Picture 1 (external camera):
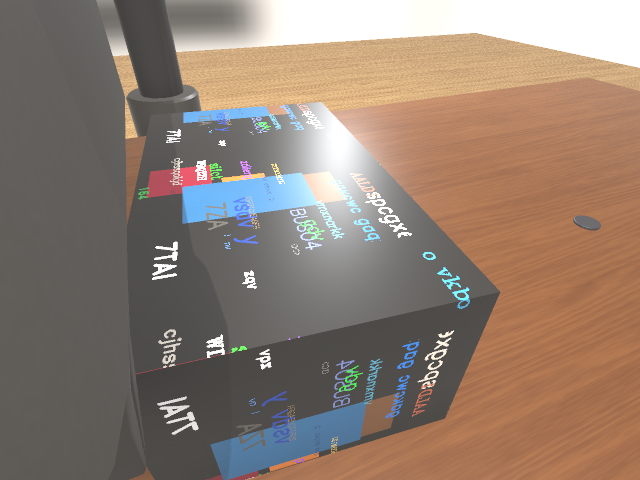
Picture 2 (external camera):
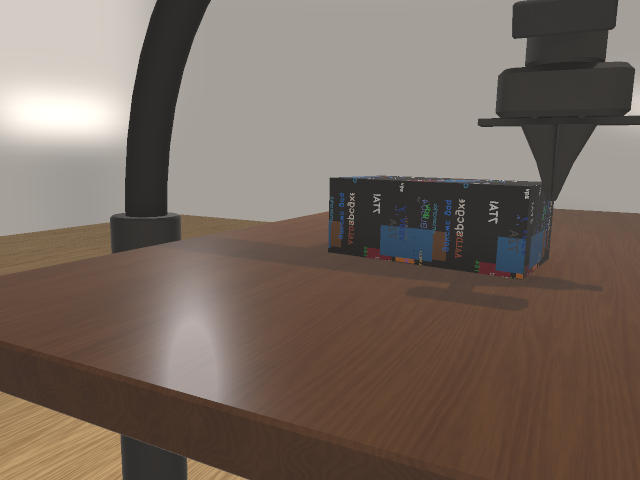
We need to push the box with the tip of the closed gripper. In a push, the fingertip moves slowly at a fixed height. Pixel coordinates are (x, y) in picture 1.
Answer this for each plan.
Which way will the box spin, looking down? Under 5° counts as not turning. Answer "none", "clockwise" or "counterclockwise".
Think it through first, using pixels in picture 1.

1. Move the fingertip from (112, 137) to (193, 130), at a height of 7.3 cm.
Center of mass: (270, 237)
Looking along the push, its line passes 8.3 cm left of the center of mass.
Pushing on the left turns it clockwise.
Answer: clockwise
